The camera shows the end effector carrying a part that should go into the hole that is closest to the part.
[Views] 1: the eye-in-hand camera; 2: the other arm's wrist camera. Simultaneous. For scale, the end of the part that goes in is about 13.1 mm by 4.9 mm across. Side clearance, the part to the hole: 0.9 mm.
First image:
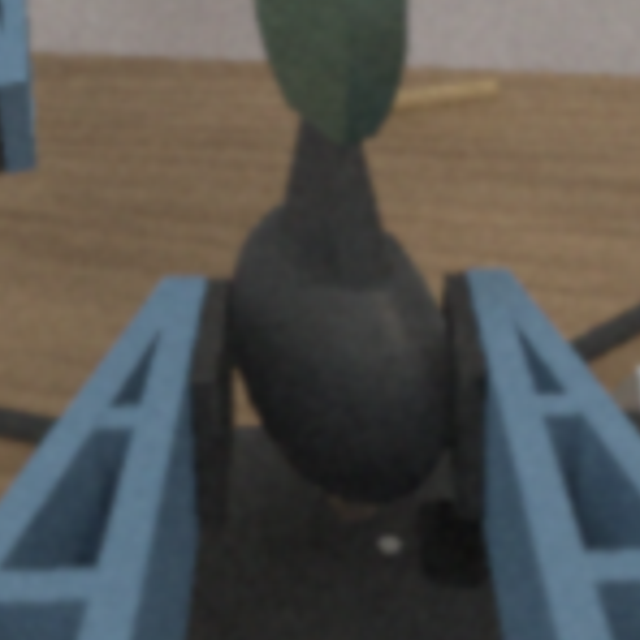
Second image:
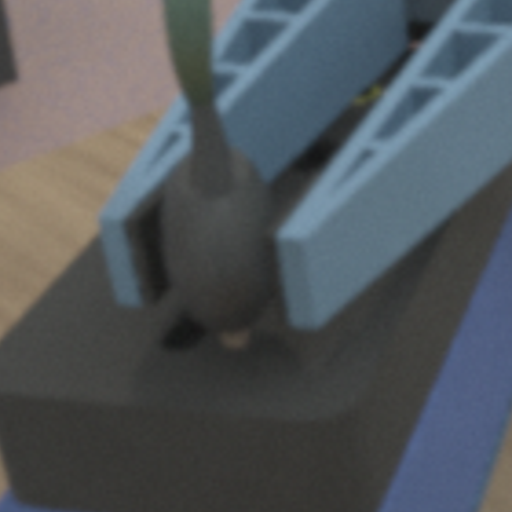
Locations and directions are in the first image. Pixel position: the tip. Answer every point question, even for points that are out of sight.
x=341, y=493
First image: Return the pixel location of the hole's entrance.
x=451, y=542
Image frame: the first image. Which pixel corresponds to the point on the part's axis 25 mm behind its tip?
x=334, y=273
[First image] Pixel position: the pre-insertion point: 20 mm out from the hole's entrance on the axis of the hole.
x=452, y=362
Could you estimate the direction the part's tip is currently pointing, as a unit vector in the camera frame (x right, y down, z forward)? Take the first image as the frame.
[0.01, 0.94, 0.34]
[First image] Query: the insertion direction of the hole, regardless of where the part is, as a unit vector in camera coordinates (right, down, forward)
[0.00, 0.96, 0.30]
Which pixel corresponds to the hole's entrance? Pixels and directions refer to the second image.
x=191, y=326
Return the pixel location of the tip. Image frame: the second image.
x=235, y=332
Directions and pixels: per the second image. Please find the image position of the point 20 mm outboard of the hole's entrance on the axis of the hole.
x=169, y=221
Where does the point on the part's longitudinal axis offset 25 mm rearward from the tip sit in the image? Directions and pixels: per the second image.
x=215, y=190
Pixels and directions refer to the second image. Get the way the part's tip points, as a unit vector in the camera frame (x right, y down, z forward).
[0.04, 0.86, 0.51]
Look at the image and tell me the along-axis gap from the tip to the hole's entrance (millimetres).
3 mm
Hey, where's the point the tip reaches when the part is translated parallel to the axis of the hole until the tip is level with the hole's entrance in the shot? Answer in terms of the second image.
x=238, y=348
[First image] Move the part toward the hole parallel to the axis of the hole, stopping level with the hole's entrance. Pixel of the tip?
x=342, y=520
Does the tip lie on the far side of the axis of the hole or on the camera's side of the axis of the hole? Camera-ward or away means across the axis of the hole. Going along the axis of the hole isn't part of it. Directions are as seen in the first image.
far side
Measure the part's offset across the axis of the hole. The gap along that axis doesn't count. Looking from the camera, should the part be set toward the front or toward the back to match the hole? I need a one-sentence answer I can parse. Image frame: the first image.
It should be set toward the front.
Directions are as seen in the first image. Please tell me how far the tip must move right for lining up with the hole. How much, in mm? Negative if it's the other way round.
11
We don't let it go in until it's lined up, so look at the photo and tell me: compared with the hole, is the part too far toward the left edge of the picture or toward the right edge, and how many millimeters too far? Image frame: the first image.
Toward the left edge, 11 mm
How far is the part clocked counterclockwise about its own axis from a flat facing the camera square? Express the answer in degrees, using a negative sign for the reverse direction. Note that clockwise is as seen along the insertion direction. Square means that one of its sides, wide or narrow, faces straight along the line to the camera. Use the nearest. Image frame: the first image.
26.3
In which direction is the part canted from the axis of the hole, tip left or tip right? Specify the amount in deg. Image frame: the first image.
right, 0.5 degrees
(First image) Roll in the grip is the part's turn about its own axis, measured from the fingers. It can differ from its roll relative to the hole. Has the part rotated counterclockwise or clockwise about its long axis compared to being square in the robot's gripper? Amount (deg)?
counterclockwise, 26.7 degrees
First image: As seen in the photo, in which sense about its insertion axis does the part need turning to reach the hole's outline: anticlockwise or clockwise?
clockwise
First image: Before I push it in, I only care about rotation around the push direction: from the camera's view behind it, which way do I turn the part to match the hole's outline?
Clockwise
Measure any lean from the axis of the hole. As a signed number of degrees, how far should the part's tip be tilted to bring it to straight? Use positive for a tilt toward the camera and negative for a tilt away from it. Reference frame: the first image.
+2.8°
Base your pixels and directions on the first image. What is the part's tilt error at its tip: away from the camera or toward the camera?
The tip is off by 2.8° away from the camera.
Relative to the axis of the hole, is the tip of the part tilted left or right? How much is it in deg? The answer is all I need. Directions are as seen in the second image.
left, 2.1 degrees
